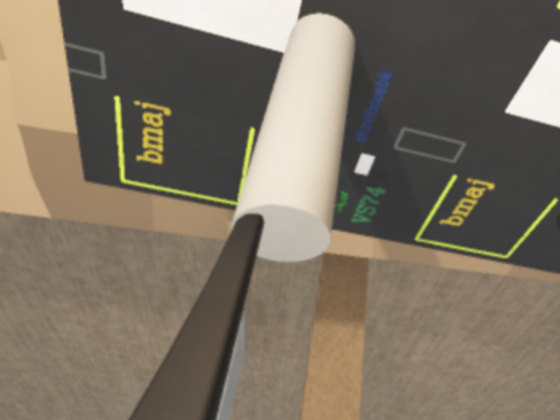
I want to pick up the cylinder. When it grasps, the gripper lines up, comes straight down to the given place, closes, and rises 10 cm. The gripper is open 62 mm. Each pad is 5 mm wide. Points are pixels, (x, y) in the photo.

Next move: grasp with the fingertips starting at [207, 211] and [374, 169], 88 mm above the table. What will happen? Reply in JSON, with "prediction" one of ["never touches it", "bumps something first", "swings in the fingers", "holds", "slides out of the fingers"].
{"prediction": "holds"}
